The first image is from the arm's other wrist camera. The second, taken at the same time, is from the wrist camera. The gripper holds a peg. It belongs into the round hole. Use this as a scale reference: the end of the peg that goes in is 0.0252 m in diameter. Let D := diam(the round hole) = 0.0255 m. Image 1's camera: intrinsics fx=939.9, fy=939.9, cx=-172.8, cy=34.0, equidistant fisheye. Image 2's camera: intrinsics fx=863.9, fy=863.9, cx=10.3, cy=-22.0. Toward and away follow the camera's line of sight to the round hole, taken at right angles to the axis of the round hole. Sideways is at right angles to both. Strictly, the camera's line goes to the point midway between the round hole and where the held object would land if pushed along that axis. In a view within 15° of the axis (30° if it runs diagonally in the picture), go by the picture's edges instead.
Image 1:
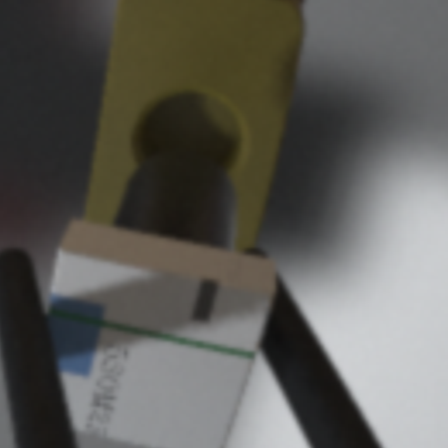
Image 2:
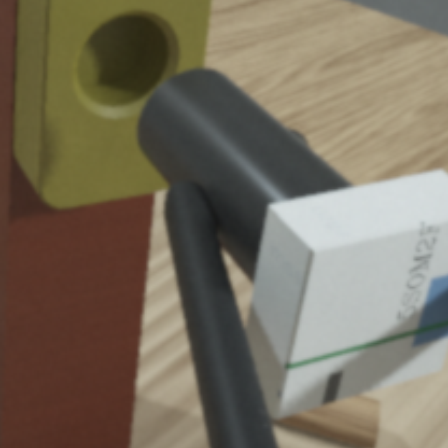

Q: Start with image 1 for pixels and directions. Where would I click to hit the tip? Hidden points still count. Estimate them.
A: (180, 200)
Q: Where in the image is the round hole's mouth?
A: (190, 143)
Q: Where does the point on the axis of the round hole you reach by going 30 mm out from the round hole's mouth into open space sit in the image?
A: (181, 200)
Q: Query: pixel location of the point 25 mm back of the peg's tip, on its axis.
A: (169, 254)
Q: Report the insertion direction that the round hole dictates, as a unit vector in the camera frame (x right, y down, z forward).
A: [0.41, -0.30, 0.86]
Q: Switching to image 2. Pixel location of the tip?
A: (183, 114)
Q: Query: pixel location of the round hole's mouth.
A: (127, 65)
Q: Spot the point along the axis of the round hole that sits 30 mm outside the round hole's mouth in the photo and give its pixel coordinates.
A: (187, 122)
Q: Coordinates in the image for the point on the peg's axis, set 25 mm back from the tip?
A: (248, 179)
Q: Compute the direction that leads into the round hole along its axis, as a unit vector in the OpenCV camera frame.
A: [-0.32, -0.33, 0.89]
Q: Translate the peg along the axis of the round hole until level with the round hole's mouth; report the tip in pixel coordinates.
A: (127, 61)
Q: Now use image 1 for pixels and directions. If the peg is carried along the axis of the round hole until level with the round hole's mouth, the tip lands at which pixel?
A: (189, 147)
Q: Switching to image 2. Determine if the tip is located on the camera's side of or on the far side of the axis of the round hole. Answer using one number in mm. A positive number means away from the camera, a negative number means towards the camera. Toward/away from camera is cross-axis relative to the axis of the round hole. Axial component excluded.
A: -0.7
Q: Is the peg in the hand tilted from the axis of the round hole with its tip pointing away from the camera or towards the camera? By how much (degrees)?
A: 2.4° towards
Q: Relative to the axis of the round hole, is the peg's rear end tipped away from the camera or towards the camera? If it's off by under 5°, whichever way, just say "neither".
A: neither
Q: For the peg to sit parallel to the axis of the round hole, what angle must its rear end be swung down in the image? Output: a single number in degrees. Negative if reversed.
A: -1.4
